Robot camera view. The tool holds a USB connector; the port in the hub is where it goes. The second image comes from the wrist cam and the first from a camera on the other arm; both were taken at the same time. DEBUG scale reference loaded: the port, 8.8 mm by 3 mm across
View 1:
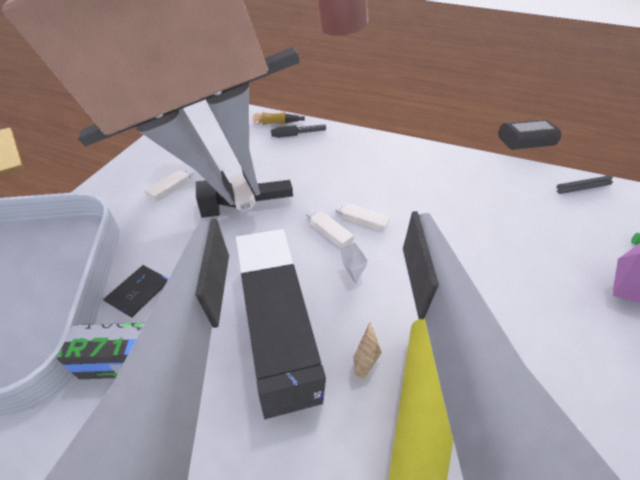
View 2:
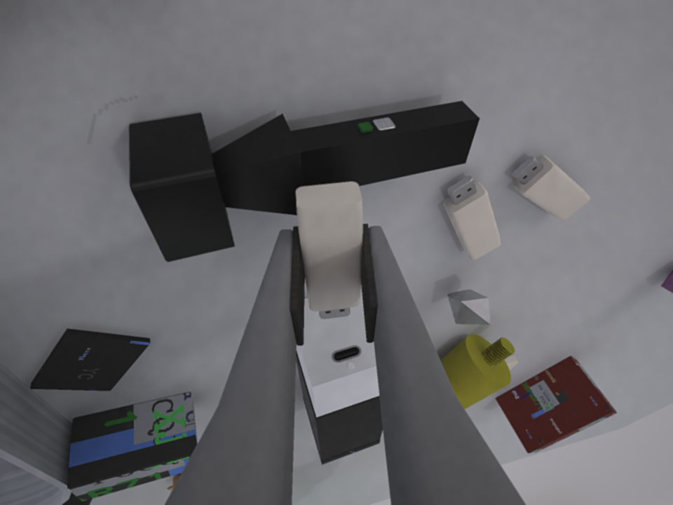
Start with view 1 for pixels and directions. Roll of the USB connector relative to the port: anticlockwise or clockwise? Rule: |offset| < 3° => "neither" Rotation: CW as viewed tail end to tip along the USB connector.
clockwise
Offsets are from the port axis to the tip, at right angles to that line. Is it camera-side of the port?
Yes.
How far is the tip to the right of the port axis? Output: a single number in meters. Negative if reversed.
-0.0040
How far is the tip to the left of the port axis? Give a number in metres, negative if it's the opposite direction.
0.0040
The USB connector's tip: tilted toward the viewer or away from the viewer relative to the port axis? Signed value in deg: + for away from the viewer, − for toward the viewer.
-3
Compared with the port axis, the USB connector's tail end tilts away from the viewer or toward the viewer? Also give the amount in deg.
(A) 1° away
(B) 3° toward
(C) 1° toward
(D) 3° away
D
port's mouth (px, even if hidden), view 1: [259, 240]
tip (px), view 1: [246, 210]
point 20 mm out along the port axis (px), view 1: [254, 219]
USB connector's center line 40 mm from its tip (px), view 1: [240, 177]
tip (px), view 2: [334, 314]
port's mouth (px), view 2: [346, 353]
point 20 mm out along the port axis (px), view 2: [347, 322]
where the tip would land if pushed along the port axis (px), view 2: [335, 360]
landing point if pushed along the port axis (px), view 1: [252, 240]
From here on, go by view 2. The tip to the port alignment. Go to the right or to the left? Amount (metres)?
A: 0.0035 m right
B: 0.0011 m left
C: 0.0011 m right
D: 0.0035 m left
A
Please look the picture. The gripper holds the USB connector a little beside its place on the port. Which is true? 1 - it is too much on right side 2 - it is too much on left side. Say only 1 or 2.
2
